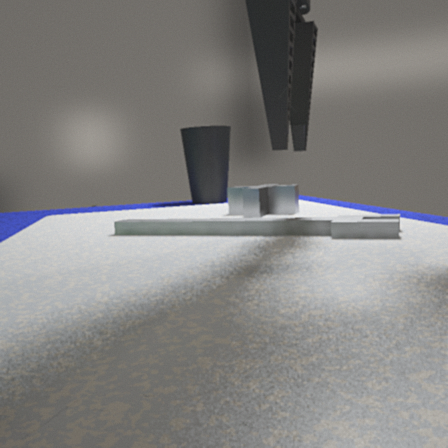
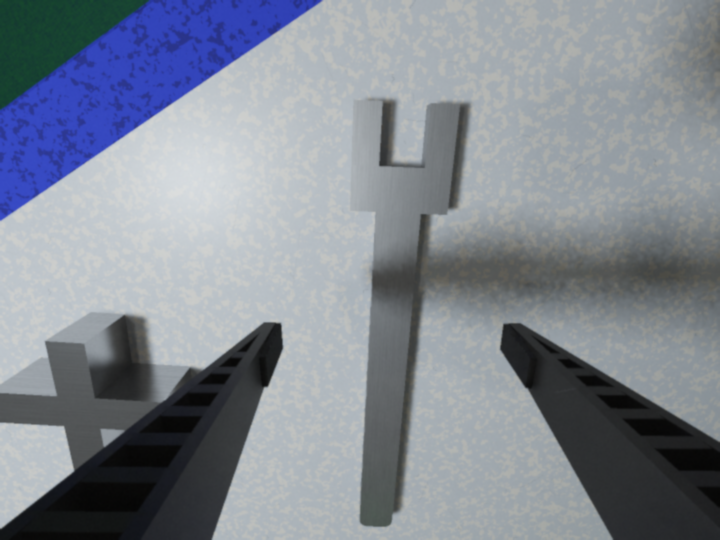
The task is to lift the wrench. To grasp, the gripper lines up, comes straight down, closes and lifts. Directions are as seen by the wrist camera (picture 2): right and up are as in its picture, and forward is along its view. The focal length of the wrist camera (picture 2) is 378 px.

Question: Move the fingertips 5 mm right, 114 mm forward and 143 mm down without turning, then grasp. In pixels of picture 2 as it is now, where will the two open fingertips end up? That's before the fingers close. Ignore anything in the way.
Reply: [326, 524] and [443, 525]

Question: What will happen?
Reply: The fingers miss it, and close on air.

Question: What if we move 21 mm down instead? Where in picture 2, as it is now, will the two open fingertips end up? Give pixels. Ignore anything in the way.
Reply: [282, 394] and [500, 395]

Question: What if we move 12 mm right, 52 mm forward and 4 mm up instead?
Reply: [328, 308] and [484, 309]
